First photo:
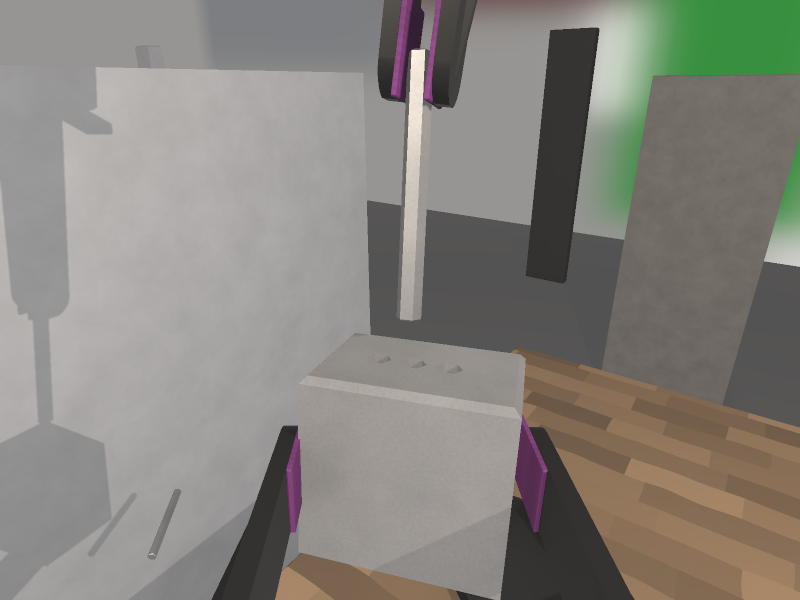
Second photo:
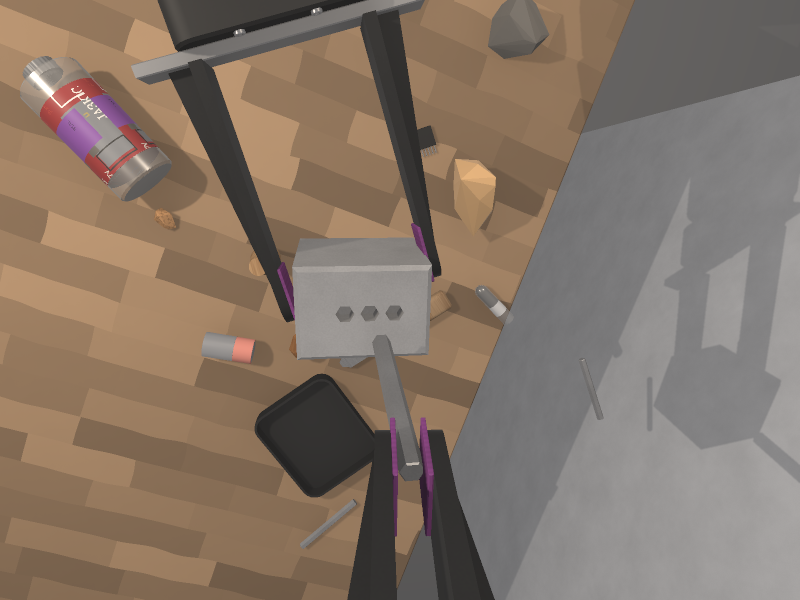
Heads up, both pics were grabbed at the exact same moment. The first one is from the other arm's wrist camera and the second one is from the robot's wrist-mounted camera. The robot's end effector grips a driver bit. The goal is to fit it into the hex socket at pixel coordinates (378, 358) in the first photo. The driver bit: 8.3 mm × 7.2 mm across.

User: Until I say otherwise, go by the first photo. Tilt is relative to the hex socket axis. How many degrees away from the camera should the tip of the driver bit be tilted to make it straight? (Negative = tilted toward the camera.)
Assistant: 6°

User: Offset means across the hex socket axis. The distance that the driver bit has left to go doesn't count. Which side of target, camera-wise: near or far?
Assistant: Far.

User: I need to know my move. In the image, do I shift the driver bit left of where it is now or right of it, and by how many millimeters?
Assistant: Left of it, 9.3 mm

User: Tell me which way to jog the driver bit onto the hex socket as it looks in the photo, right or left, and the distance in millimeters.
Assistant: Left, 9.3 millimeters
